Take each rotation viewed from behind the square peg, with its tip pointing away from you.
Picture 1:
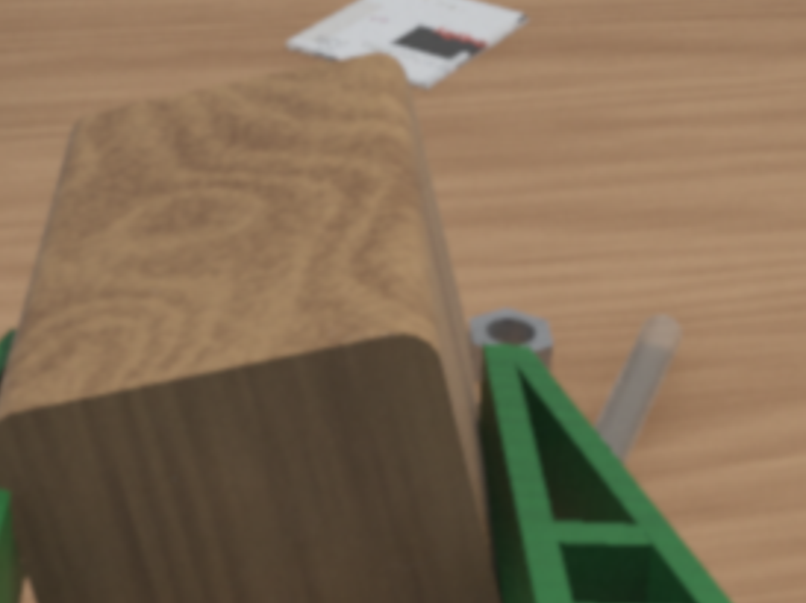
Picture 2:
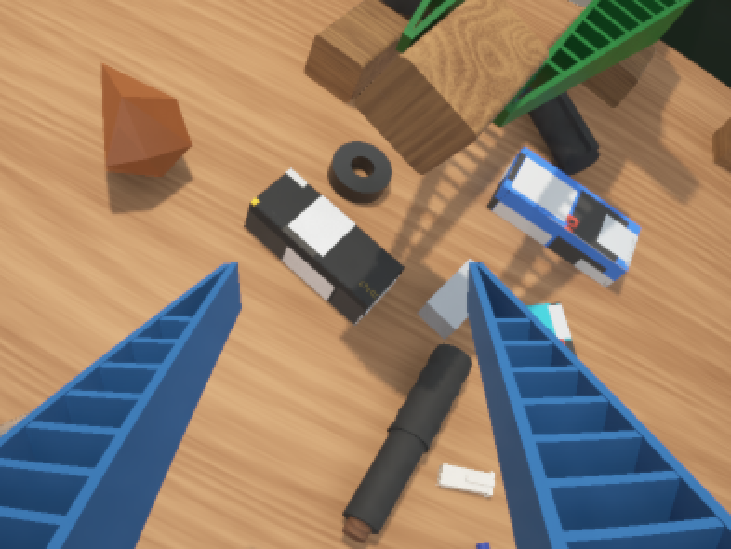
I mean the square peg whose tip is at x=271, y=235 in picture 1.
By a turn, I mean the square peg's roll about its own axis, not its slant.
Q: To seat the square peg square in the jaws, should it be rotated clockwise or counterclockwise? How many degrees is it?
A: clockwise, 15 degrees
